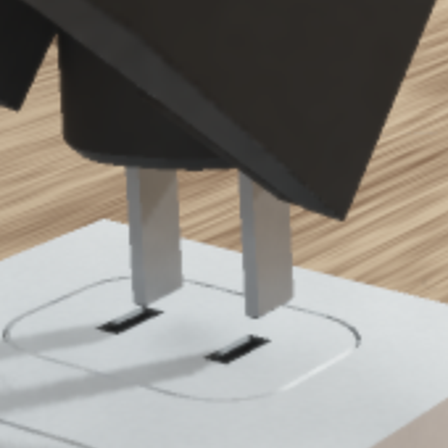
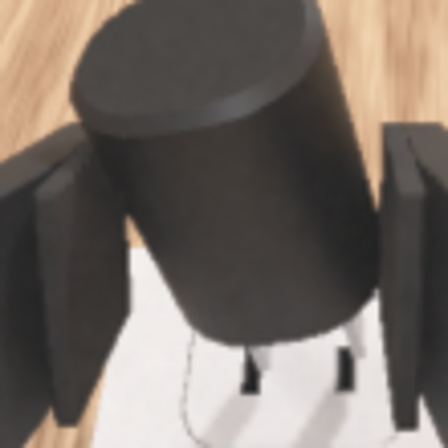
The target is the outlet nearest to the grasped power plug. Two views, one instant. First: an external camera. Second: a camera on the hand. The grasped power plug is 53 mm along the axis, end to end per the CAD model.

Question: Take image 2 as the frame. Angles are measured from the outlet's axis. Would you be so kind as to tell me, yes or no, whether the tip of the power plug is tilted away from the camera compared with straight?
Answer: No
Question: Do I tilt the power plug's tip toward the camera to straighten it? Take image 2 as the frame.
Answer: No.
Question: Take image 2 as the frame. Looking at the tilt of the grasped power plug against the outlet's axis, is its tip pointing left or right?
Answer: Right
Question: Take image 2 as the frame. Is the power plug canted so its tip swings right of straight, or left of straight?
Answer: Right
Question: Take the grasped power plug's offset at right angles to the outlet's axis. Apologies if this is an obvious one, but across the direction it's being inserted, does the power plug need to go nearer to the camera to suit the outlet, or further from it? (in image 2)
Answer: nearer
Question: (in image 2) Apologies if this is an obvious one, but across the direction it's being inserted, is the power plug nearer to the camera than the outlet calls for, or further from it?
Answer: further
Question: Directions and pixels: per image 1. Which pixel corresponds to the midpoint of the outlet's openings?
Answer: (183, 334)
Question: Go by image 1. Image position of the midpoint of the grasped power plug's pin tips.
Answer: (213, 304)
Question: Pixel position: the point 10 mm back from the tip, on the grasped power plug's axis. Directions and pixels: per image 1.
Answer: (208, 203)
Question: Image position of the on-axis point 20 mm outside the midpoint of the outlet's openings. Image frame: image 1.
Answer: (191, 135)
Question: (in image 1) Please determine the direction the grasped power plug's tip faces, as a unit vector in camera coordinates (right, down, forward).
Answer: [0.03, 0.99, 0.12]
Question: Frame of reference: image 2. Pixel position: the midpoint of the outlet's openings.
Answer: (298, 370)
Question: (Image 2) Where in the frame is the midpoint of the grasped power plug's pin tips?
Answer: (313, 347)
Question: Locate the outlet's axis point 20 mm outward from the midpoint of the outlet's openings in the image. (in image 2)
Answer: (277, 279)
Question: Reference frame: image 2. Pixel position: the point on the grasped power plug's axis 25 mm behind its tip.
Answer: (263, 224)
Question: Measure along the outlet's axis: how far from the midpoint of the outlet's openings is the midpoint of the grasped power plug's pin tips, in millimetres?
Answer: 3.1 mm
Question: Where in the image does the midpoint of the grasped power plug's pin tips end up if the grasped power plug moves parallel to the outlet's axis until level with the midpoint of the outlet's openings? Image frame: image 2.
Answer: (315, 360)
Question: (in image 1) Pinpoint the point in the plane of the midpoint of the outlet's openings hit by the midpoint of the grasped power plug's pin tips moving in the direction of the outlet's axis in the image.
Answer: (212, 334)
